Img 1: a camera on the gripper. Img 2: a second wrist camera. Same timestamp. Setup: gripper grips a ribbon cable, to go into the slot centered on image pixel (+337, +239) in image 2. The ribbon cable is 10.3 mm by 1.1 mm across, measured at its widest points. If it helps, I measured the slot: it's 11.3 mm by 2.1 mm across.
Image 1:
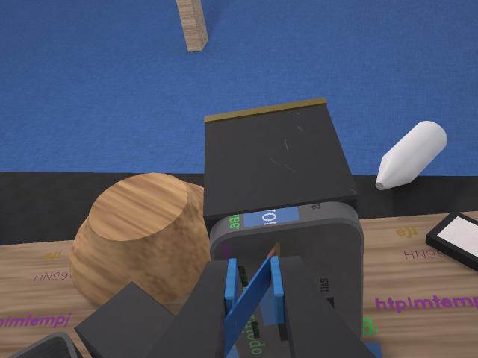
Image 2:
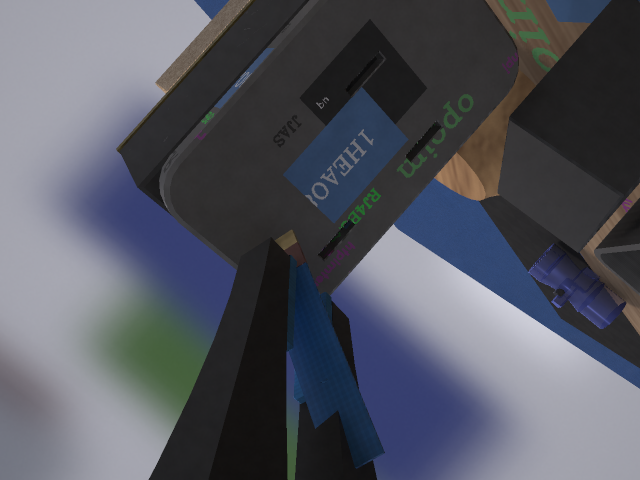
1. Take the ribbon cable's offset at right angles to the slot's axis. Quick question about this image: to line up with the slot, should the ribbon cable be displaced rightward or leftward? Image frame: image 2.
It should be displaced rightward.

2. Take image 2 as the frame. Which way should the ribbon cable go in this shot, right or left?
It should go right.

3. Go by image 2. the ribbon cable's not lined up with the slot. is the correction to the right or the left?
to the right

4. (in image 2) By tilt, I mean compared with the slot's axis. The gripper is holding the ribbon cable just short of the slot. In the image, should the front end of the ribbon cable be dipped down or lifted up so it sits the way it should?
down

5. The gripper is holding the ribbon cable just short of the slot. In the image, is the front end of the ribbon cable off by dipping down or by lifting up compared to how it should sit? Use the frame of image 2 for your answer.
up

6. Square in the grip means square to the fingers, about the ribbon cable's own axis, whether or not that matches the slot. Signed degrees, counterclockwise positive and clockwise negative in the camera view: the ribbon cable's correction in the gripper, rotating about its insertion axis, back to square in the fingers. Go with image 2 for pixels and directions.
4°

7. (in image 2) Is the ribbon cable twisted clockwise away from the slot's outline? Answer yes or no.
Yes

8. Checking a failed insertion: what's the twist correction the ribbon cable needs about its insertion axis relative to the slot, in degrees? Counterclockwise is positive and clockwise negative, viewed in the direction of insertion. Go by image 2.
5°
